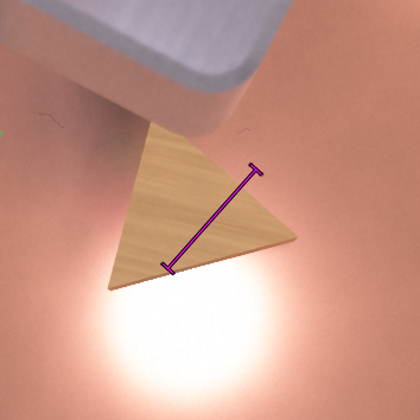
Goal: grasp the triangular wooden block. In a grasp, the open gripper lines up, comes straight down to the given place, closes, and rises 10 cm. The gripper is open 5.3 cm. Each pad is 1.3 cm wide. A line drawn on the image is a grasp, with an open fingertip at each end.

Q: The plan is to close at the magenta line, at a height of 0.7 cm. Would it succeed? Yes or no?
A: No
